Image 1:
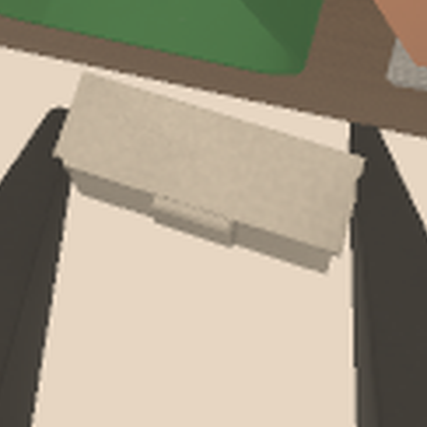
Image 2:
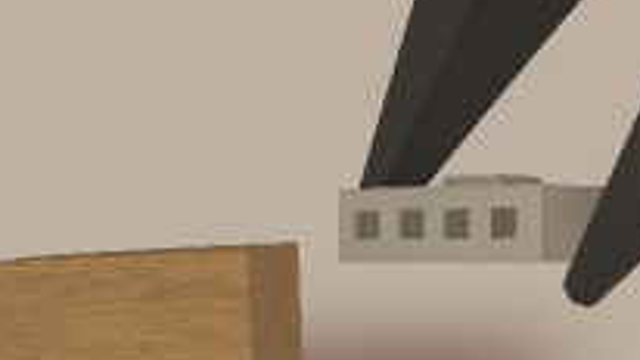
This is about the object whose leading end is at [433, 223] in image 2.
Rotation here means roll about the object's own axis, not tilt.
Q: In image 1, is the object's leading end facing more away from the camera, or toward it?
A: Away
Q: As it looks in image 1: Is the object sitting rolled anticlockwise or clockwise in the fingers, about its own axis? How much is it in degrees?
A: Clockwise, 14.1°
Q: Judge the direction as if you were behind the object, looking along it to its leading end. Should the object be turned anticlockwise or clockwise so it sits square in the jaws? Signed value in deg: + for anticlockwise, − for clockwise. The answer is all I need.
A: 14.1
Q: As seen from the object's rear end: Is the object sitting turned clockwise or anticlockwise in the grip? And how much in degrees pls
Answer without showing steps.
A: Clockwise, 14.1°
